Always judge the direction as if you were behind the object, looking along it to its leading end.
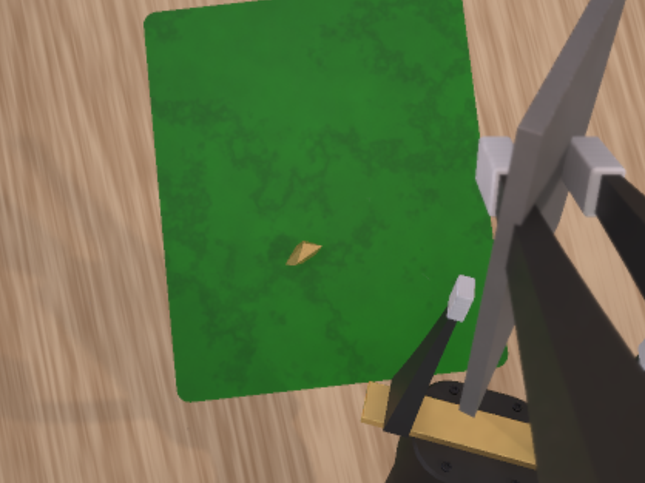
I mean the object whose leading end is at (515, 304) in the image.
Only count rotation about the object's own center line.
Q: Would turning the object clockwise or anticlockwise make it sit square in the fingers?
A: anticlockwise
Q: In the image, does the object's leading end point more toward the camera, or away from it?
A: away
